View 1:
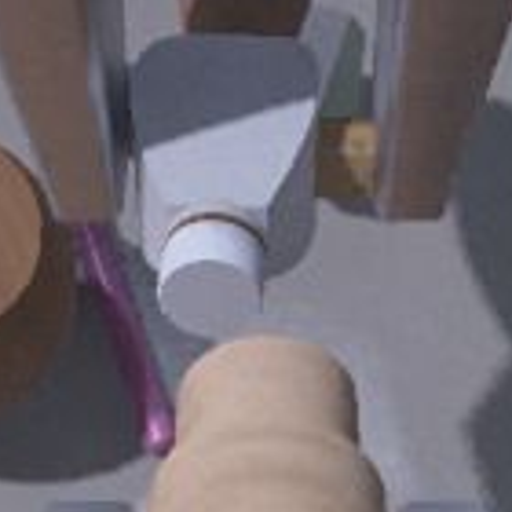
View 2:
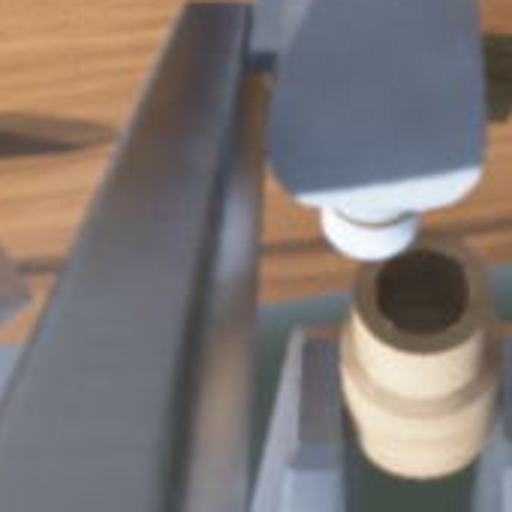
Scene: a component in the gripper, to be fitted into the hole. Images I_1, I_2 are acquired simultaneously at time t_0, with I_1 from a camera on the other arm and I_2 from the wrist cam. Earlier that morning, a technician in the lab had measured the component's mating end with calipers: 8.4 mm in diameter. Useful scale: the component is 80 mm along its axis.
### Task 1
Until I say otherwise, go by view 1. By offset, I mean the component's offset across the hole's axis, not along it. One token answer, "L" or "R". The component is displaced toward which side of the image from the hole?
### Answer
L

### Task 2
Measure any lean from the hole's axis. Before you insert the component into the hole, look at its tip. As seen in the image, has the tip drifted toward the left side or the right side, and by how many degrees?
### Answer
The left side, 3 degrees

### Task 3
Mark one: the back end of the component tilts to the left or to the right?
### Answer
right
